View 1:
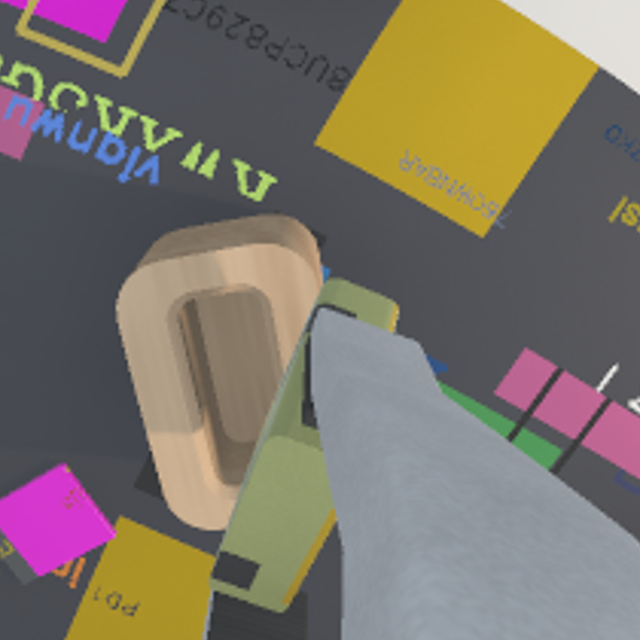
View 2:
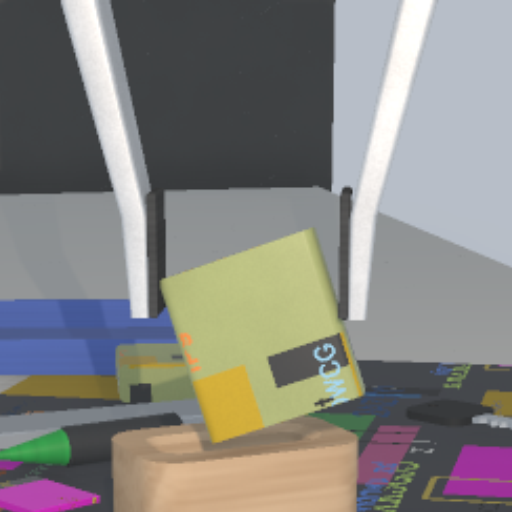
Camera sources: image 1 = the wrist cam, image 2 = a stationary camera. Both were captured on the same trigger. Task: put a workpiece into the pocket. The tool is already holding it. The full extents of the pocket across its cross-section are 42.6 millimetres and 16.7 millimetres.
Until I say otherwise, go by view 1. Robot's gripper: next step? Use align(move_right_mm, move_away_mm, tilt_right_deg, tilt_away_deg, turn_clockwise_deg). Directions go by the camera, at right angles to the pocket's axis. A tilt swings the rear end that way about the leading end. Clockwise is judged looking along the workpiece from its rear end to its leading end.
align(-17.0, 11.4, 9, -17, -29)

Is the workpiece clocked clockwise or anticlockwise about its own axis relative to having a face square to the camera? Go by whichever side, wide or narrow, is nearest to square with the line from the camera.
clockwise
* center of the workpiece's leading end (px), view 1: [327, 369]
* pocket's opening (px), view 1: [235, 397]
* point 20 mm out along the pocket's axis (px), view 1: [226, 440]
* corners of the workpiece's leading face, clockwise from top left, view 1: [327, 273], [403, 304], [327, 452], [261, 427]
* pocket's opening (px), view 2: [234, 437]
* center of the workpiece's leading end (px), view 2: [288, 416]
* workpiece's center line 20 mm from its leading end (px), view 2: [264, 340]
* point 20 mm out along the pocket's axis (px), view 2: [234, 361]
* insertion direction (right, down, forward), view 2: [0.01, 0.94, 0.34]
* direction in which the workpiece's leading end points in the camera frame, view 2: [0.32, 0.92, 0.21]
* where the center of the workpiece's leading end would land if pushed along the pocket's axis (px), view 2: [288, 451]
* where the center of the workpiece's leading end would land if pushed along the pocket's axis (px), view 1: [326, 353]

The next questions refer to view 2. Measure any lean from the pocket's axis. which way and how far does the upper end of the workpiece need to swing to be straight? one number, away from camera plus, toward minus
-6°

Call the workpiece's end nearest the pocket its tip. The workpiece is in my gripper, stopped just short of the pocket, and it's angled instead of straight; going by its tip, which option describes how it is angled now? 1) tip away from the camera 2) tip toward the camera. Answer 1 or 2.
2

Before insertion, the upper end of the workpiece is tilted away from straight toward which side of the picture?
Left

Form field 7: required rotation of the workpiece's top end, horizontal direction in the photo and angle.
Right, 18°
